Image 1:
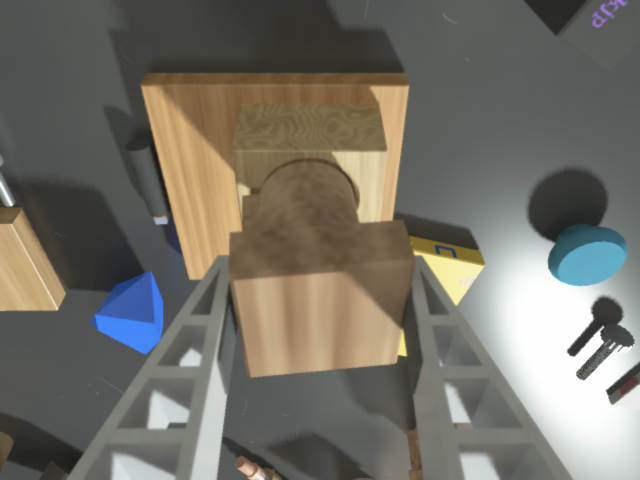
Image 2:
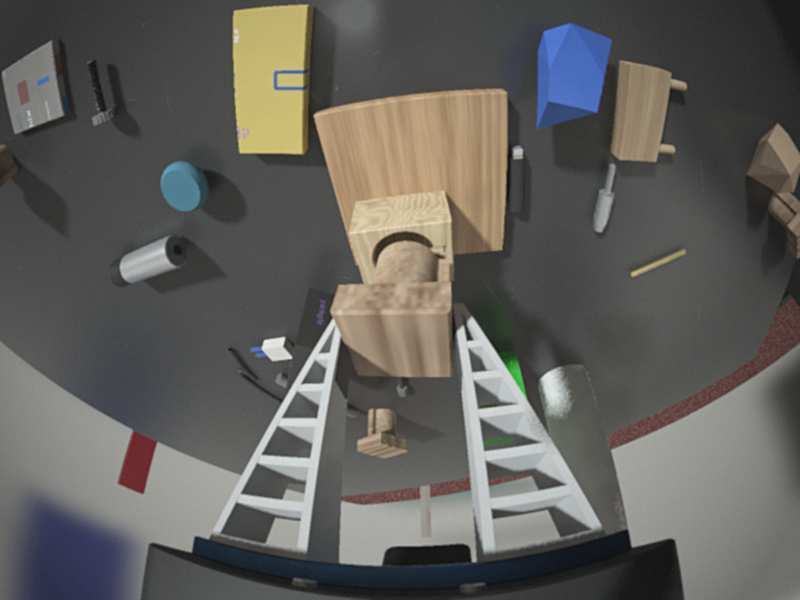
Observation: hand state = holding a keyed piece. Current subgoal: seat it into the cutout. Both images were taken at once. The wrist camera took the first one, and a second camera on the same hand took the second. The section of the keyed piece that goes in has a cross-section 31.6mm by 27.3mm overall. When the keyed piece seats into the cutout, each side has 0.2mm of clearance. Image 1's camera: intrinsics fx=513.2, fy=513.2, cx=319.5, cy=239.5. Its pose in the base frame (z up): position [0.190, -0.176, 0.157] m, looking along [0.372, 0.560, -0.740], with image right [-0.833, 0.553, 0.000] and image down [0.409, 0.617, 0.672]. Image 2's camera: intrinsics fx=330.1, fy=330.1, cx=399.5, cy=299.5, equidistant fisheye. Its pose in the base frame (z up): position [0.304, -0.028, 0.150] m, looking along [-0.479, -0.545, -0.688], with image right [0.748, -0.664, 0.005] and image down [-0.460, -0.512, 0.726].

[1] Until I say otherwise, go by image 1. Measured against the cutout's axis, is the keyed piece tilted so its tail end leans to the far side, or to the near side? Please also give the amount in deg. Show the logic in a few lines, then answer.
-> If it were straight, the keyed piece would be seen about 38° from end-on
It's seen about 40° from end-on
Its tail end leans 40 - 38 = 2° to the far side, so its leading end points to the near side
Answer: far side, 2 degrees
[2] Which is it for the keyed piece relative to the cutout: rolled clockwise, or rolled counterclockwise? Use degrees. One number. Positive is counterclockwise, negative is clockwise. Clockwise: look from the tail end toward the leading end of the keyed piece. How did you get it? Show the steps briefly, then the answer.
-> Across its leading end, its midline runs from (251, 204) to (359, 197)
Matched to the cutout, that would run from (251, 204) to (359, 197)
So it's rolled about 0°
Answer: 0
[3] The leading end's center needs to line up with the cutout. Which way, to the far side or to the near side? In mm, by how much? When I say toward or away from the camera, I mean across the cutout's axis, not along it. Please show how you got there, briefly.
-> Image 1: leading end at (305, 200), cutout at (310, 200)
Image 2: leading end at (408, 266), cutout at (405, 258)
Let g be the gap along the axis, d the offset away from image 1's camera, and s the offset to the right in image 1
s ≈ -1.2 mm
In image 1 it looks 0.2 mm out along the axis: 0.61 g + 0.79 d + 0.01 s = 0.2
In image 2 it looks 3.5 mm out along the axis: 0.63 g - 0.77 d + 0.06 s = 3.5
Solving: g = 3.1 mm, d = -2.1 mm
Answer: far side, 2.1 mm
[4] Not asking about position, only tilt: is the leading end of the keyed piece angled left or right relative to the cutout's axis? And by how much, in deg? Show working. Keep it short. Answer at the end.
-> Leading end at (305, 200)
30 mm back along its center line: (316, 278)
If it were straight, that would be at (303, 276)
The difference has a component of 13.3 px right
At about 4.06 px/mm, that's 13.3 / 4.06 = 3.3 mm
Its tail end leans asin(3.3 / 30) = 6° that way, so its leading end points left
Answer: left, 6 degrees
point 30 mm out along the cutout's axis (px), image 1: (308, 273)
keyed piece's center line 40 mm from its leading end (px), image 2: (398, 338)
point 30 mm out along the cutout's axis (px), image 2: (406, 308)
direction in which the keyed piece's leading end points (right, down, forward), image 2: [0.11, -0.71, 0.69]
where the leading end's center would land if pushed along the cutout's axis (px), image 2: (408, 261)
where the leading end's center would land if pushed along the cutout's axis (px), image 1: (306, 194)
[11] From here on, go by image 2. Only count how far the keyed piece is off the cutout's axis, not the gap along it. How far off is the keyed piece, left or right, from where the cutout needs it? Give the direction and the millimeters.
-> 1.4 mm right
